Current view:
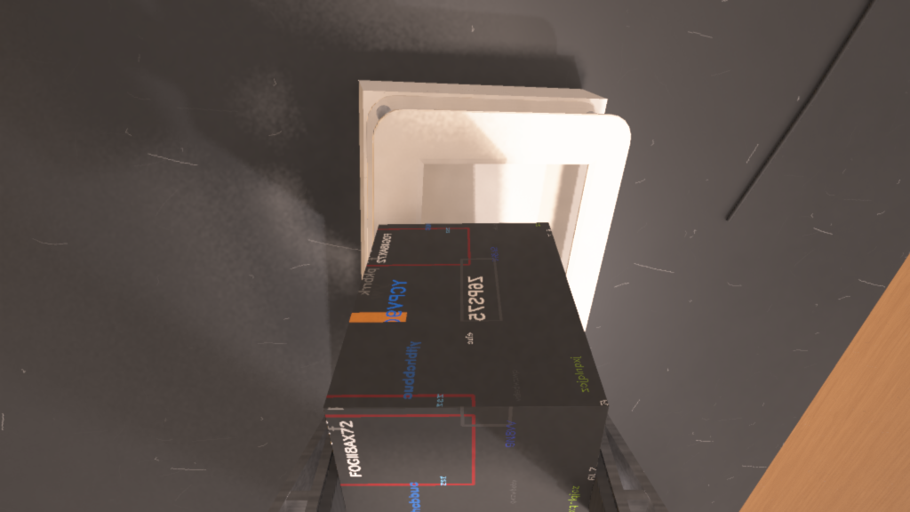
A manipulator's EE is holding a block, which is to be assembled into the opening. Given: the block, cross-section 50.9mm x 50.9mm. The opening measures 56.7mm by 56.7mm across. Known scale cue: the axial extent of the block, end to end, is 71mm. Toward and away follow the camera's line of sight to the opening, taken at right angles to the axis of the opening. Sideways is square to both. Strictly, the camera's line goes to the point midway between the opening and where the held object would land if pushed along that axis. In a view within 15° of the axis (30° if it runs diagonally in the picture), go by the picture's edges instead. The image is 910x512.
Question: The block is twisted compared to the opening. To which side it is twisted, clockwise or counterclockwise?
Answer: Counterclockwise
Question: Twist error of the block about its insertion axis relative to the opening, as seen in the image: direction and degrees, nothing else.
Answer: counterclockwise 5.7°
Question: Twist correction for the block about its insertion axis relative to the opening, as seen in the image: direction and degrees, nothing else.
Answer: clockwise 5.7°
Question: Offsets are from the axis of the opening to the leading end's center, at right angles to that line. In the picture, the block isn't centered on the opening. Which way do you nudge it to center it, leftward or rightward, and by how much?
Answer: Rightward, 18.9 mm
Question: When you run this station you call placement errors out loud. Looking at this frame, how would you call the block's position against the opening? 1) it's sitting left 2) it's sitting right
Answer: 1
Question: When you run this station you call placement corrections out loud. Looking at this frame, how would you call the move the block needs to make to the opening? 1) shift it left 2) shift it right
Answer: 2
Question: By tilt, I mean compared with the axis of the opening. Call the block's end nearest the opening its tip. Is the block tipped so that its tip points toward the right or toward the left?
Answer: Its tip points toward the right.
